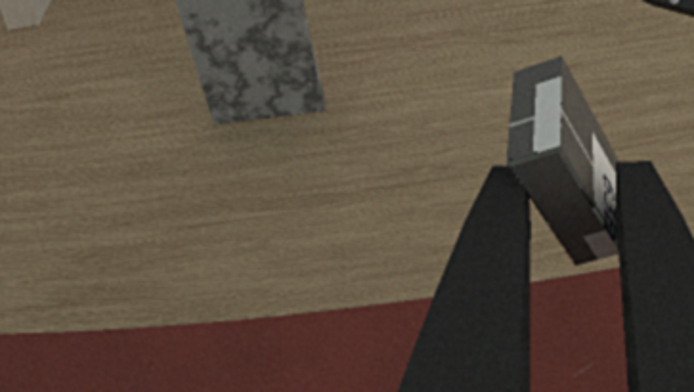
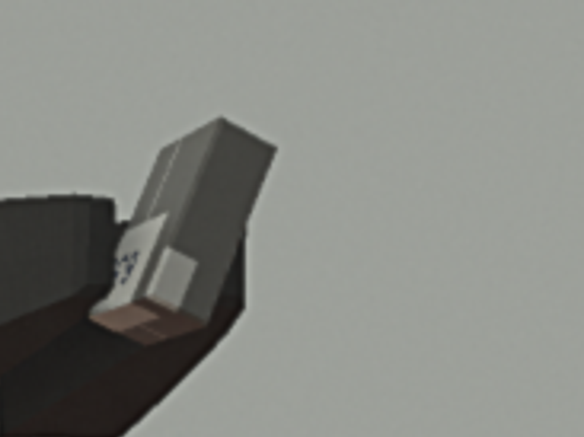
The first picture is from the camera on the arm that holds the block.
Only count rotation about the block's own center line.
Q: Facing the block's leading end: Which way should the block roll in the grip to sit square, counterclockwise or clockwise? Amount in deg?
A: counterclockwise, 22 degrees
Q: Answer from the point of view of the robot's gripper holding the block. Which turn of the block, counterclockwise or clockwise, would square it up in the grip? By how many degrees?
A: clockwise, 22 degrees
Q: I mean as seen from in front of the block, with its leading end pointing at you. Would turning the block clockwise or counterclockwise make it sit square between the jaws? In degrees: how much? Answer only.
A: counterclockwise, 22 degrees
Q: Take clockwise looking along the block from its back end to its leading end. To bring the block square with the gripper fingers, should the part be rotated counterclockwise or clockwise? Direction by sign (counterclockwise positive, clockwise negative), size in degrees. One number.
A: -22
